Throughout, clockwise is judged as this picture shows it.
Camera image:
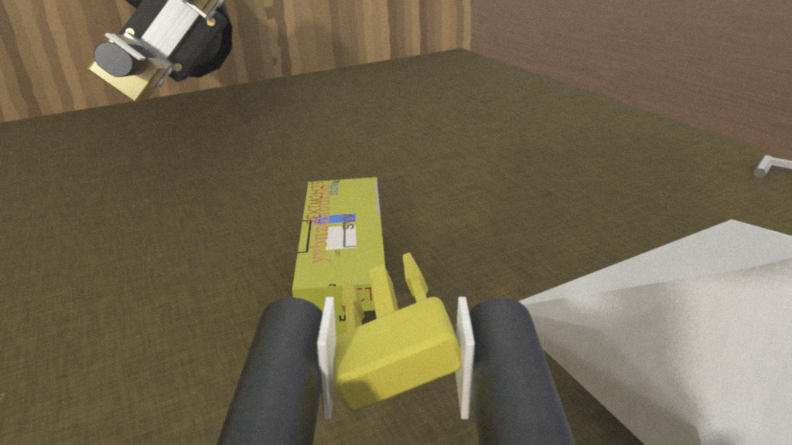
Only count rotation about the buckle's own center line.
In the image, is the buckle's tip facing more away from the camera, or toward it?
Away
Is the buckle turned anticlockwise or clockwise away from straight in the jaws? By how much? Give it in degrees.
22 degrees anticlockwise
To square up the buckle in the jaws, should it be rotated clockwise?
Yes
